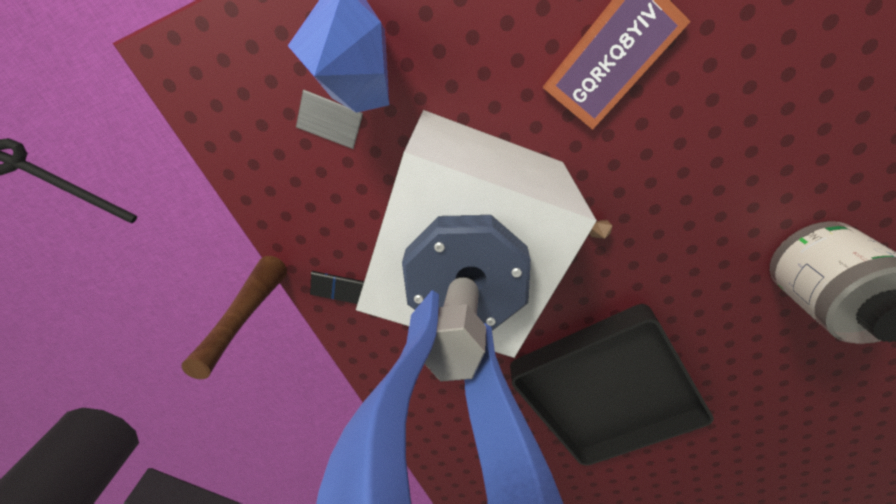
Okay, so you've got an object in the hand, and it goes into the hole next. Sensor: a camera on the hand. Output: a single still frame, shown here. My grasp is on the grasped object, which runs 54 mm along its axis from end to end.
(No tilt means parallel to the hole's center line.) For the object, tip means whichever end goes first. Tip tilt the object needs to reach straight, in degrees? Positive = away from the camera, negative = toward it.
-13°
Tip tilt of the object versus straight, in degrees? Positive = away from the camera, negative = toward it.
+13°
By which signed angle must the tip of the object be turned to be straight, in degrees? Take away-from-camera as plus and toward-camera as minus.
-13°
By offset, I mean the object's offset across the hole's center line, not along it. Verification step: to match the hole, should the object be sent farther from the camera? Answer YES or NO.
NO
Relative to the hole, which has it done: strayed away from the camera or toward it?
away
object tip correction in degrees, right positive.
-3
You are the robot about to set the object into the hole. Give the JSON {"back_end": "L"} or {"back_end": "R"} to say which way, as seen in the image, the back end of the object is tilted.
{"back_end": "L"}
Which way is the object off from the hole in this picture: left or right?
left
